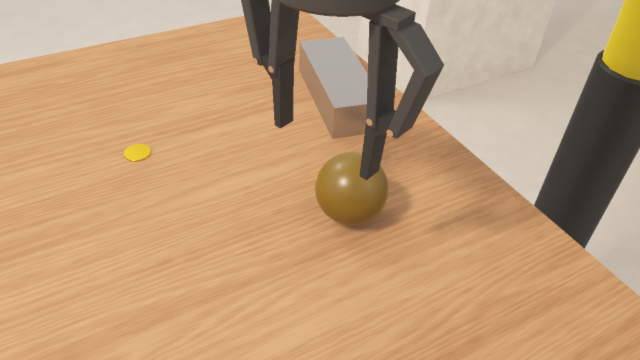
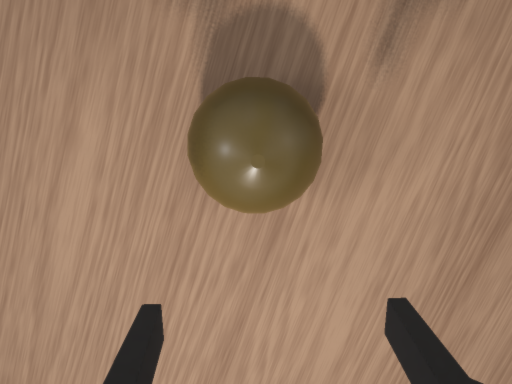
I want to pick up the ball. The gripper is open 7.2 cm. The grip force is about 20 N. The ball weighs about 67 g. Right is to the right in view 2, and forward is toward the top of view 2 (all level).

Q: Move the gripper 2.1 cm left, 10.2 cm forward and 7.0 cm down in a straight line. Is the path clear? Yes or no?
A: Yes
